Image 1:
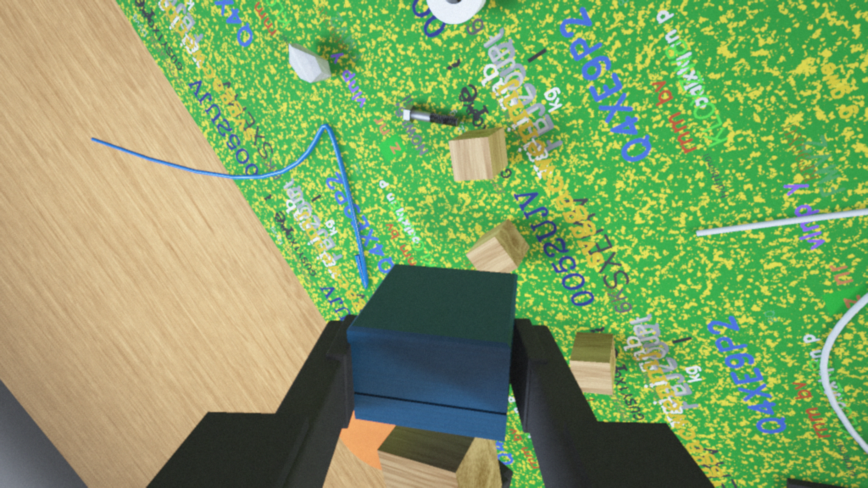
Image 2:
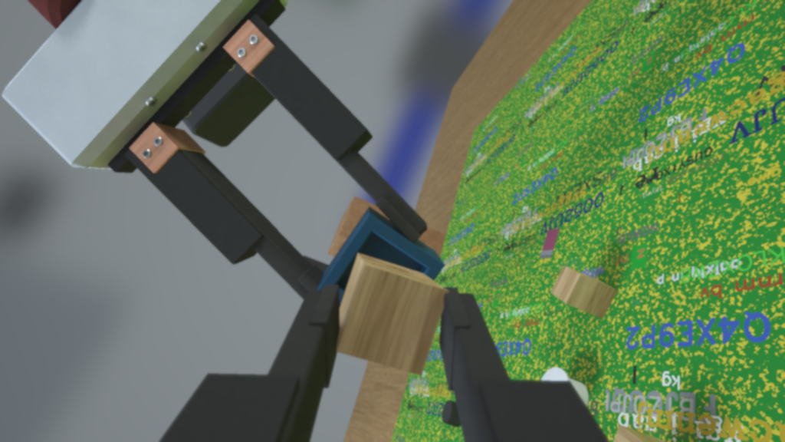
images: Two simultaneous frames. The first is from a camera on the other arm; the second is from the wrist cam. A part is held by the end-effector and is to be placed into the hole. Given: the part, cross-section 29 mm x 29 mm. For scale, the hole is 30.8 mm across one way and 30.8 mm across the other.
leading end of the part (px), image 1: [435, 429]
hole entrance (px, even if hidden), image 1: [442, 382]
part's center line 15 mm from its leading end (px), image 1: [442, 463]
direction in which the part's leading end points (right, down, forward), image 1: [-0.16, -0.93, -0.33]
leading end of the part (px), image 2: [379, 296]
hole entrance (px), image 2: [381, 277]
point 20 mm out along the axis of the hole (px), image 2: [383, 291]
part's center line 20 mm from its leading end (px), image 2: [386, 306]
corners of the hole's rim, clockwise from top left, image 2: [373, 232], [427, 268], [389, 321], [335, 286]
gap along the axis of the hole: 19.9 mm
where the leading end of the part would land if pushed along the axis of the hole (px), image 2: [378, 281]
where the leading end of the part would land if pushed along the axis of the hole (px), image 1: [434, 381]
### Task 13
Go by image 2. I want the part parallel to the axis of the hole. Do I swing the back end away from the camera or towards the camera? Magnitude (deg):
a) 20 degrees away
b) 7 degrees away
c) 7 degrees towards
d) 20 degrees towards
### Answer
b
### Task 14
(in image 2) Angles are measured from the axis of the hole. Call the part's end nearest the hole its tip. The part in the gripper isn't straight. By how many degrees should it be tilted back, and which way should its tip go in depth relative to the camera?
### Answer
7°, tip toward the camera
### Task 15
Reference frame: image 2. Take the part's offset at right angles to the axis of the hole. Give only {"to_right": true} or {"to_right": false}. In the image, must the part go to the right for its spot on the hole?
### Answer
{"to_right": true}
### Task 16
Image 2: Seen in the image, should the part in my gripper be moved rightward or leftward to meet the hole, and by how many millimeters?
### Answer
Rightward, 1.6 mm
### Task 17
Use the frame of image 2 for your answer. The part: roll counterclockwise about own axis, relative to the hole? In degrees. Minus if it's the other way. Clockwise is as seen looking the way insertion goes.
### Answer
16
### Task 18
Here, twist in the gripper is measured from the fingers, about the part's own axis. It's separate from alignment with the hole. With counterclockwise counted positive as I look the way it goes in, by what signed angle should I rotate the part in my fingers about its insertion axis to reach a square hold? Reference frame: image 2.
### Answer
17°
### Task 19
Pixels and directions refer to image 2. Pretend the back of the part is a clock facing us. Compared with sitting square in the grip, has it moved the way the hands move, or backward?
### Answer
It has moved the way the hands move, 17°.
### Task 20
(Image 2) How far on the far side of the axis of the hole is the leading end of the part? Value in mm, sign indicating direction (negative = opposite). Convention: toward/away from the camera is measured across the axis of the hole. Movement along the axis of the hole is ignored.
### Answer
1.9
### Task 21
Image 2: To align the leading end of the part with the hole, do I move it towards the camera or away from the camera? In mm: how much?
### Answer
1.9 mm towards
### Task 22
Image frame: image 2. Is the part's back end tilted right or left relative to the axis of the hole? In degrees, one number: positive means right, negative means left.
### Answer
6
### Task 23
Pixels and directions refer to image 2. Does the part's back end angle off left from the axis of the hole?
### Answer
no
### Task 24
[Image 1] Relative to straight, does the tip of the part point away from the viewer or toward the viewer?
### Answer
away
